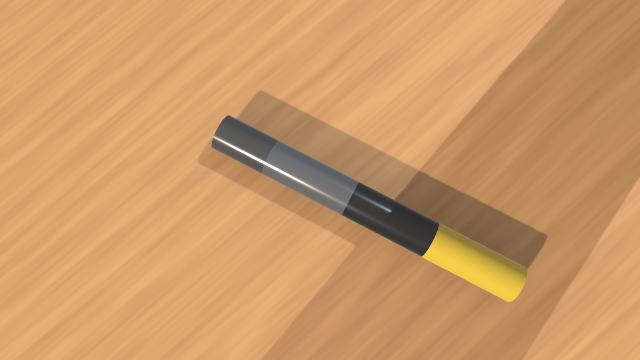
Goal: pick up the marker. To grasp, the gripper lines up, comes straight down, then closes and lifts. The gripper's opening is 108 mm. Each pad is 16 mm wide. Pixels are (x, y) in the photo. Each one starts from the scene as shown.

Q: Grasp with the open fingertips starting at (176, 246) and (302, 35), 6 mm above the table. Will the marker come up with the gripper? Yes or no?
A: Yes

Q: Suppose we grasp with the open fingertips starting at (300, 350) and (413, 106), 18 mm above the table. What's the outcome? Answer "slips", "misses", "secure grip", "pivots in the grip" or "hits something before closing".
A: misses

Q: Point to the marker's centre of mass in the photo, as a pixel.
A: (366, 207)

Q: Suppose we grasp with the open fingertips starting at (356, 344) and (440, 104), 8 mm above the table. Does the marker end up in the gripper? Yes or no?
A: Yes

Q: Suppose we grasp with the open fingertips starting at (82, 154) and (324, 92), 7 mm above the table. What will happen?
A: A finger catches its edge, and pushes it aside.

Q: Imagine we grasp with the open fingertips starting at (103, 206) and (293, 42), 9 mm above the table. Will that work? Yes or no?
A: No

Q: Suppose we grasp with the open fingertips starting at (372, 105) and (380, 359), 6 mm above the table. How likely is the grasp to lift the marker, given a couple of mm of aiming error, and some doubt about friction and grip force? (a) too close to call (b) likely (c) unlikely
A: b
